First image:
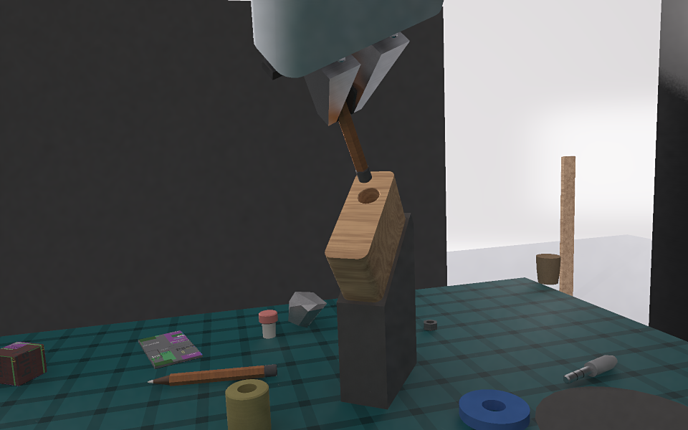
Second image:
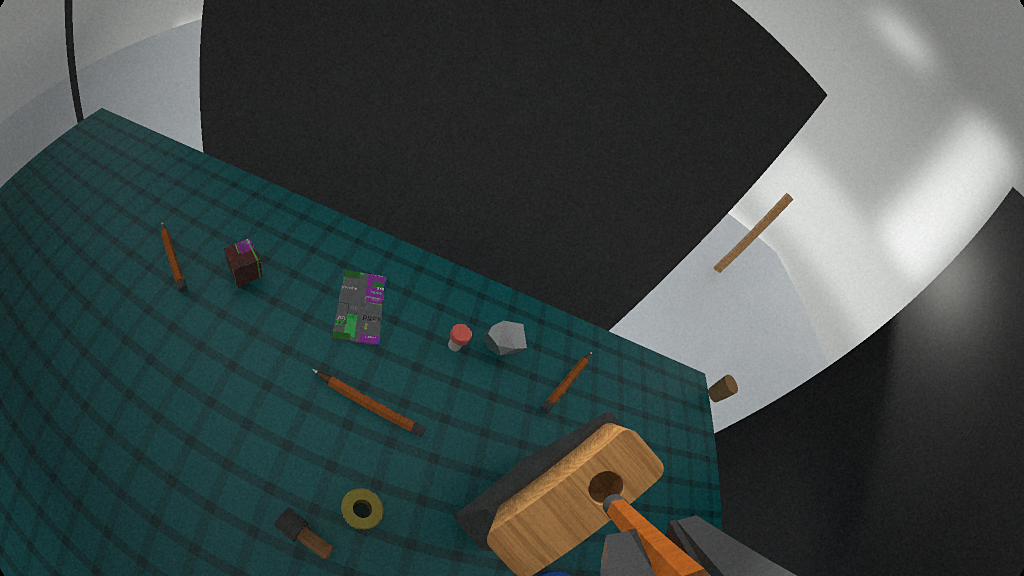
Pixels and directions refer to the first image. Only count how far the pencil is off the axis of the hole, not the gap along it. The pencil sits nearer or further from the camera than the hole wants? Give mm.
Nearer, 3 mm.
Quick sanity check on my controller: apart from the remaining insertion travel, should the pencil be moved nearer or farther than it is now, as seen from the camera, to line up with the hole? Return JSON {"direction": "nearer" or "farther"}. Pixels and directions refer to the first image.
{"direction": "farther"}
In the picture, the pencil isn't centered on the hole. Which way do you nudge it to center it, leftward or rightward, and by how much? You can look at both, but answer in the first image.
Leftward, 1 mm
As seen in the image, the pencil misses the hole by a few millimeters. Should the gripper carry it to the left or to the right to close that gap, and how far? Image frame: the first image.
To the left, 1 mm
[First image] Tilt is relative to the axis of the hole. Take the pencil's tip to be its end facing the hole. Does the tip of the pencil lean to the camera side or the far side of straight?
It leans to the camera side, by 3°.
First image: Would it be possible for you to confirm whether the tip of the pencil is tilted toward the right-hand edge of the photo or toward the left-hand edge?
It is tilted toward the right-hand edge.
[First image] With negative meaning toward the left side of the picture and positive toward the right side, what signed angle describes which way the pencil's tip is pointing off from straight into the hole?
+2°
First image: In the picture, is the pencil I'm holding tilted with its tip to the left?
No
